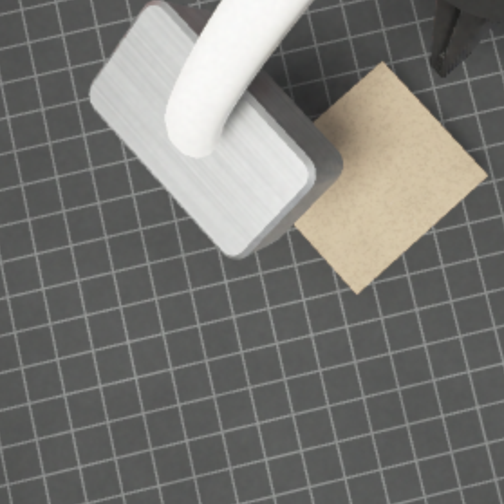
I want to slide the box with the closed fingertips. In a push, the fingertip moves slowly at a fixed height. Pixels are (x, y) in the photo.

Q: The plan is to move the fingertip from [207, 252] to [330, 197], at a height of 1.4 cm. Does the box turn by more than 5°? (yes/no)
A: no
